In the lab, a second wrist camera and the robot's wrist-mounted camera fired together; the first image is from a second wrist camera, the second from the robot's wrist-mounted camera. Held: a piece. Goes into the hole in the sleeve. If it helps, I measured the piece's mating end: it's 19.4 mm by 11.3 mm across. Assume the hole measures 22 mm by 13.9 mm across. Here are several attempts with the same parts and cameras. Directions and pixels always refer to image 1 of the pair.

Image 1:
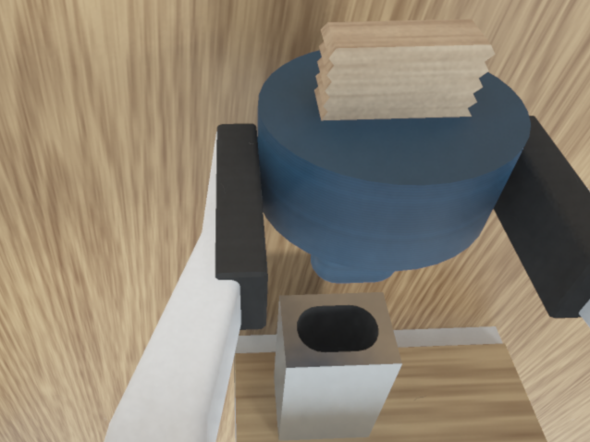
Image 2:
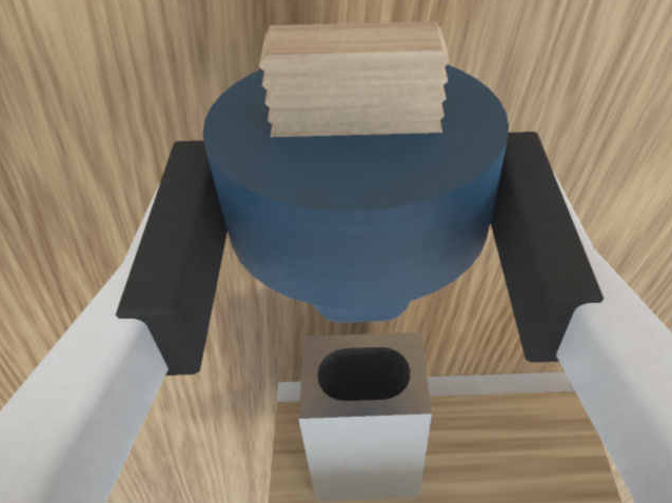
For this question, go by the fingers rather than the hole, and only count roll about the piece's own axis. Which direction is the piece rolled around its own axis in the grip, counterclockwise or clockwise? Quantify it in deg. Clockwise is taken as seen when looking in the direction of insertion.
0.0 degrees
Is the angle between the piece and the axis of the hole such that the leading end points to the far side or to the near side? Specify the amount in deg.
0.0 degrees
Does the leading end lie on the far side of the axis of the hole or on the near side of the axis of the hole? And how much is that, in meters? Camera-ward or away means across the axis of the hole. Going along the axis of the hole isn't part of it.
0.0000 m
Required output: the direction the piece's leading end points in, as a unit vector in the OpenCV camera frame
[0.01, 0.71, 0.71]

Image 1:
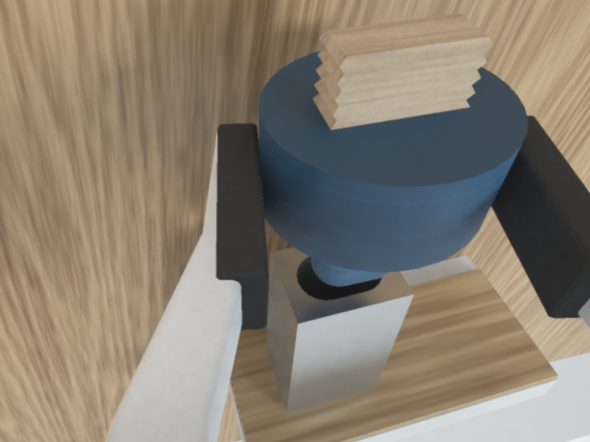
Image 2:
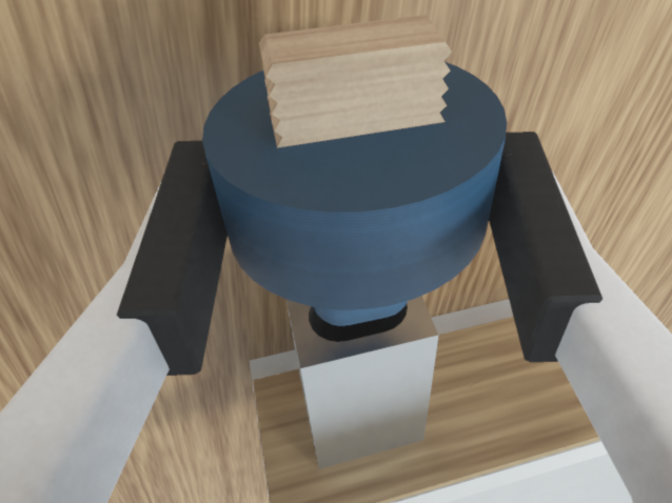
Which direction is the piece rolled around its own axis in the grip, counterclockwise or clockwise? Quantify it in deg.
counterclockwise, 11.8 degrees
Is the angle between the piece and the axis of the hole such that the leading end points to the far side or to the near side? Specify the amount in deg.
0.0 degrees
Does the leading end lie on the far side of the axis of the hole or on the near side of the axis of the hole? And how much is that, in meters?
near side, 0.0044 m
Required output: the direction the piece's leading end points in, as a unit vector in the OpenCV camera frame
[0.00, 0.70, 0.71]
